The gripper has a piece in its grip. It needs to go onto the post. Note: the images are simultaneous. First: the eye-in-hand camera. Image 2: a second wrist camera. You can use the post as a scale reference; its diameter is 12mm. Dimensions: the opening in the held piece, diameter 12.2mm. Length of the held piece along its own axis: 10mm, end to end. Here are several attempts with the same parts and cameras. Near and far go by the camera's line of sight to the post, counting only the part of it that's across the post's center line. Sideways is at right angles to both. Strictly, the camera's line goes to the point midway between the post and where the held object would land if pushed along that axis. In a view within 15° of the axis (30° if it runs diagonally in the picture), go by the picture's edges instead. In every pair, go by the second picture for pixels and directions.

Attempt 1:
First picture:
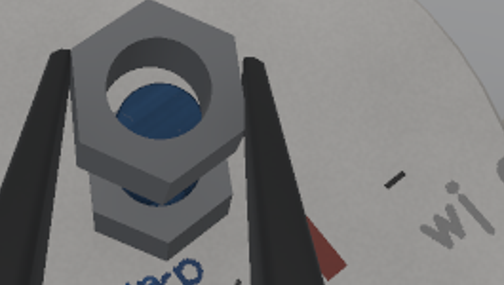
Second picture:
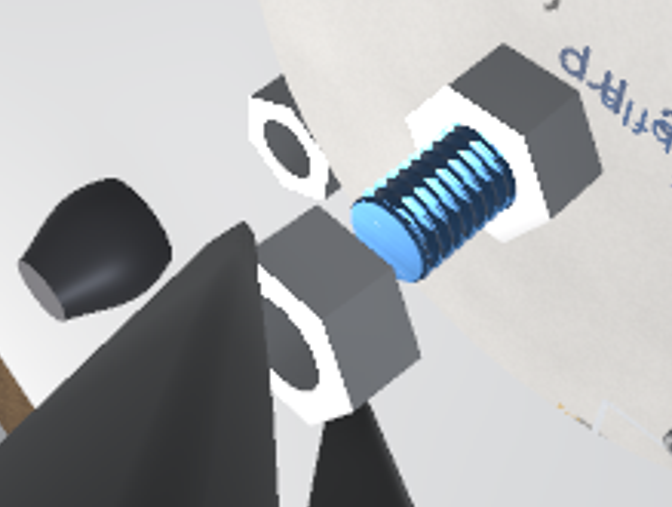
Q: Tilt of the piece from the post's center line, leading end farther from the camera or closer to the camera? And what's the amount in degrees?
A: Farther, 3.3°
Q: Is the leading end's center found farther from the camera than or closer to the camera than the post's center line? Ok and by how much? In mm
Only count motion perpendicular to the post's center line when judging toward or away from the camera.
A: Closer, 1 mm
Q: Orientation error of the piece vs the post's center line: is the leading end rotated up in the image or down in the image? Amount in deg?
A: Down, 3.5°
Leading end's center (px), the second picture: (348, 291)

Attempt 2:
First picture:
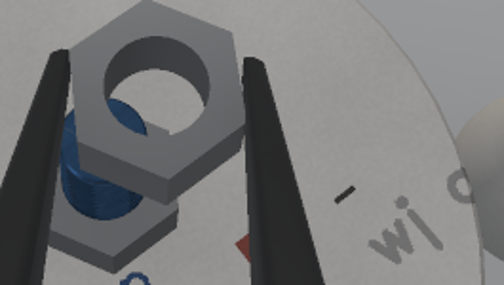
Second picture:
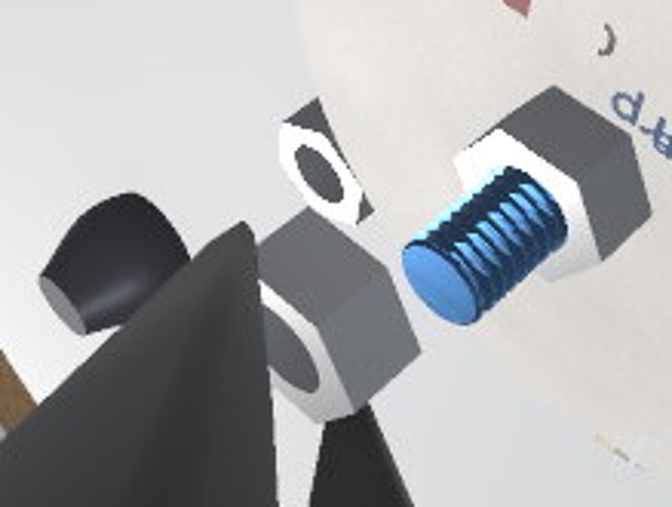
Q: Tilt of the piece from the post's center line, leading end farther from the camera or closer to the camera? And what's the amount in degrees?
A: 0.0°
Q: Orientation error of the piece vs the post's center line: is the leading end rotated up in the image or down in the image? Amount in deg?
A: 0.0°
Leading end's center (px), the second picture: (346, 288)
